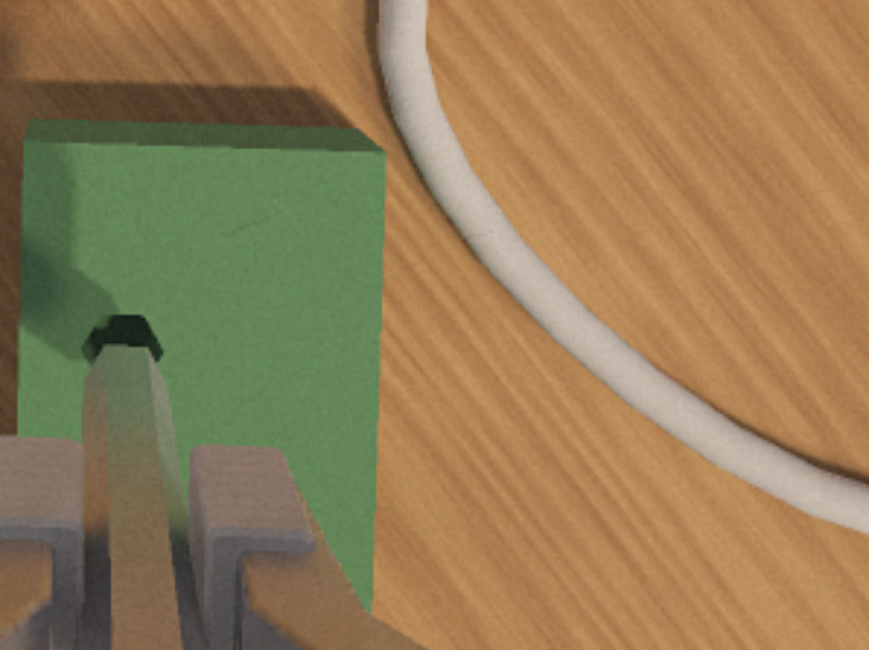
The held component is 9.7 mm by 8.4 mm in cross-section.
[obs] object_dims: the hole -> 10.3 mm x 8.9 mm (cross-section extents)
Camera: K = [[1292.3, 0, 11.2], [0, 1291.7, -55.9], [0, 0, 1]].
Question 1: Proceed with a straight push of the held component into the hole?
Yes. It's lined up and straight, so slide it straight in.
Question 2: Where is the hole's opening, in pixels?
(122,350)
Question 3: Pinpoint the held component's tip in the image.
(124,380)
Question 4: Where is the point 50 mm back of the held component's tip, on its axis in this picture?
(140,624)
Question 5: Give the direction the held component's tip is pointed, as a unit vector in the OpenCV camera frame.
[0.06, -0.04, 1.00]
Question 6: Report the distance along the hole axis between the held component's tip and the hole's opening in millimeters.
10 mm
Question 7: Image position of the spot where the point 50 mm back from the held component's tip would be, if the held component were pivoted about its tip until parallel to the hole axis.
(147,624)
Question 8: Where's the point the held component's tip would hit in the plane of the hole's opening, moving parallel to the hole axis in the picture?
(122,350)
